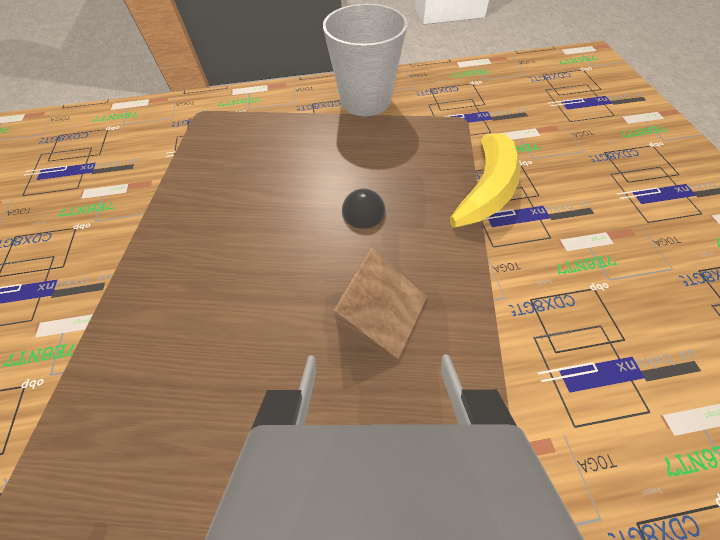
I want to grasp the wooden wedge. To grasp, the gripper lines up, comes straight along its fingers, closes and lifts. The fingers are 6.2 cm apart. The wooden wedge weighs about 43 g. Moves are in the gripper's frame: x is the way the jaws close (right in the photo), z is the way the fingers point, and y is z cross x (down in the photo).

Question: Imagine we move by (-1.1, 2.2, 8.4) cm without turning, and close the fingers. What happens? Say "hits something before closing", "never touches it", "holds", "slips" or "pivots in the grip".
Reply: slips
